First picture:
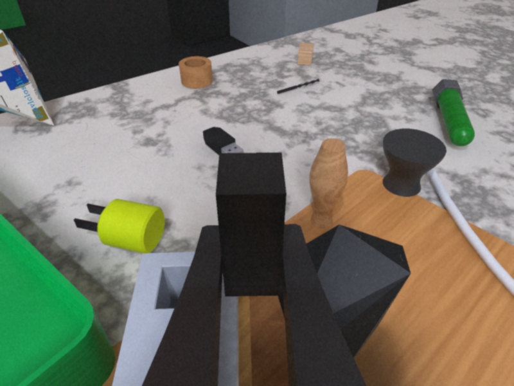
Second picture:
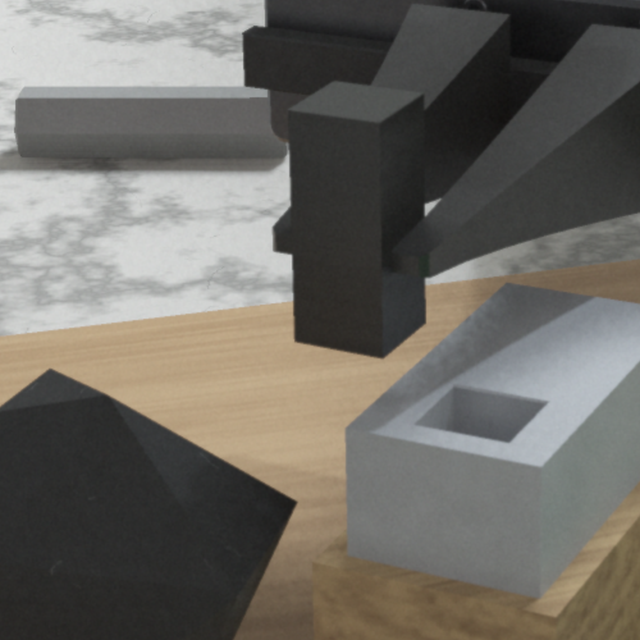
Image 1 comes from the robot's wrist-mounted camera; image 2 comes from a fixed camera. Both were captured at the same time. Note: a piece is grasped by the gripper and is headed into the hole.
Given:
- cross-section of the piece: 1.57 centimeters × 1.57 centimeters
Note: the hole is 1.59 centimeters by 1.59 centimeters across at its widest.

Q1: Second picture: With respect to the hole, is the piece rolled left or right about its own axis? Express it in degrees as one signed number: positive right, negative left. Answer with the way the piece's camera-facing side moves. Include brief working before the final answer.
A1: Across its tip, its midline runs from (316, 324) to (404, 341)
Matched to the hole, that would run from (316, 325) to (405, 340)
So it's rolled about 1° left
Answer: -1
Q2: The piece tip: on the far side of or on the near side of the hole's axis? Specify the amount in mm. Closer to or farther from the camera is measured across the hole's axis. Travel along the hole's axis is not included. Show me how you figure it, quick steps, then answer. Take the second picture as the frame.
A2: The second picture: tip at (360, 332), hole at (480, 412)
The first picture: tip at (252, 273), hole at (183, 285)
Let g be the gap along the axis, d the offset away from the second picture's camera, and s the offset to the right in the second picture
s ≈ -18.7 mm
In the second picture it looks 12.5 mm out along the axis: 0.91 g + 0.42 d + 0.01 s = 12.5
In the first picture it looks -1.6 mm out along the axis: 0.6 g - 0.79 d - 0.13 s = -1.6
Solving: g = 8.6 mm, d = 11.6 mm
Answer: Far side, 11.6 mm
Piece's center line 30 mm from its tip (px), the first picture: (251, 200)
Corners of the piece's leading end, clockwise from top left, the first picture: (227, 253), (276, 253), (279, 295), (224, 296)
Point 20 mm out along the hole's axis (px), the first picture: (175, 243)
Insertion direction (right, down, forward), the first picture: [0.00, 0.75, 0.66]
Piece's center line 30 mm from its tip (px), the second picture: (357, 156)
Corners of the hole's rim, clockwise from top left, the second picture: (412, 423), (453, 384), (547, 401), (508, 442)
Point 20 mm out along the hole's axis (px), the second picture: (480, 294)
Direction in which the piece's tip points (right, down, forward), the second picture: [0.05, 0.94, 0.34]
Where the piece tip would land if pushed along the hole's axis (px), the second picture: (361, 382)
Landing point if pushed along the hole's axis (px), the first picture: (252, 290)
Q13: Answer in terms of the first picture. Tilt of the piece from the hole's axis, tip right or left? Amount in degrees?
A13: 0°
